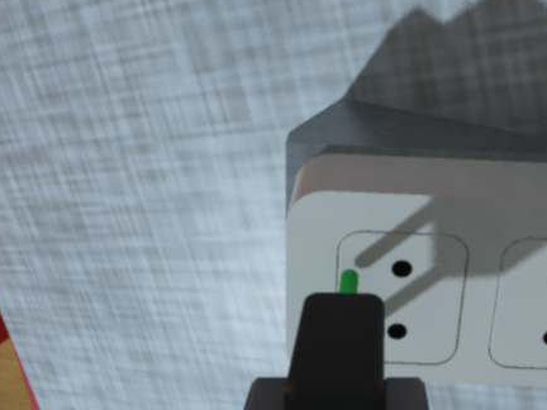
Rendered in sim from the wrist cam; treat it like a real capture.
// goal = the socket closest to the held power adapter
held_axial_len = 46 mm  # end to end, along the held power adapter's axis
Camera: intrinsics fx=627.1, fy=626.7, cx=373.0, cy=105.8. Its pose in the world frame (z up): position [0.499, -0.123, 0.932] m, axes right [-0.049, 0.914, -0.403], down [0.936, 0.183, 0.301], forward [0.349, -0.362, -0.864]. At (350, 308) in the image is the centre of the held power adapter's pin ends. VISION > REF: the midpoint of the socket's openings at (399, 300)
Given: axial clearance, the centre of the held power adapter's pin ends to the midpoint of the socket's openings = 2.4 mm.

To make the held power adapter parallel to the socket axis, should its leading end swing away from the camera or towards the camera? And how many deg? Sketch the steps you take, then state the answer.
If it were straight, the held power adapter would be seen about 38° from end-on
It's seen about 36° from end-on
Its rear end leans 38 - 36 = 2° towards the camera, so its leading end points away from the camera
So: Towards, 2°

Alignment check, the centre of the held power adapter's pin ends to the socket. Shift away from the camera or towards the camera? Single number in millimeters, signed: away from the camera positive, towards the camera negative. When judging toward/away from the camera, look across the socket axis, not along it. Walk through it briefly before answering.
Leading end at (350, 308), socket at (399, 300)
Gap along the axis ≈ 2.4 mm
Pushed straight in, it lands at (350, 302)
Its miss has a component of 1.5 px away from the camera
Scale that way ≈ 3.29 px/mm
Offset = 1.5 / 3.29 = 0.5 mm
So: -0.5

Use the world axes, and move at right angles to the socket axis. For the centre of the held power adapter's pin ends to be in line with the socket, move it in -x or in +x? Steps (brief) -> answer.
Move right ≈ 12.3 mm, along [-0.05, 0.91, -0.40]
Move away from the camera ≈ -0.4 mm, along [1.00, 0.05, -0.02]
x: 12.3 × -0.05 + -0.4 × 1.0 = -1.0 mm
So: -x

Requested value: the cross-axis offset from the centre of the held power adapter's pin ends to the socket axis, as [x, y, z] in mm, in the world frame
[-1.1, 11.2, -5.0]

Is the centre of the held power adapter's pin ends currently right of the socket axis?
No

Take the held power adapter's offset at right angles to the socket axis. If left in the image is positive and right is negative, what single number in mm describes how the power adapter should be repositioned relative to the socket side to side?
-12.3 mm

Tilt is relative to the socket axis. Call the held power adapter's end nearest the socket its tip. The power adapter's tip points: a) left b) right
b

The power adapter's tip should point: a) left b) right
a

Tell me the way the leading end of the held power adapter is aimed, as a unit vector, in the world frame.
[0.04, -0.38, -0.93]

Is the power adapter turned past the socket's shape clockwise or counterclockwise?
counterclockwise

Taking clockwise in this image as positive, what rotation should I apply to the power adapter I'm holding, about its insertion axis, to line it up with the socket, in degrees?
+3°

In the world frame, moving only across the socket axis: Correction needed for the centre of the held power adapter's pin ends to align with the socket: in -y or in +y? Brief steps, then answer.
Move right ≈ 12.3 mm, along [-0.05, 0.91, -0.40]
Move away from the camera ≈ -0.4 mm, along [1.00, 0.05, -0.02]
y: 12.3 × 0.91 + -0.4 × 0.05 = 11.2 mm
So: +y

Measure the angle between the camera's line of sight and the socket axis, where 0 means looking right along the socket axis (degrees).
38°

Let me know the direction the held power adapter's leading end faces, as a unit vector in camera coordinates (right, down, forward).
[0.03, -0.31, 0.95]

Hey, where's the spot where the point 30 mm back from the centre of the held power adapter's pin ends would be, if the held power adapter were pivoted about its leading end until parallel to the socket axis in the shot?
(345, 404)
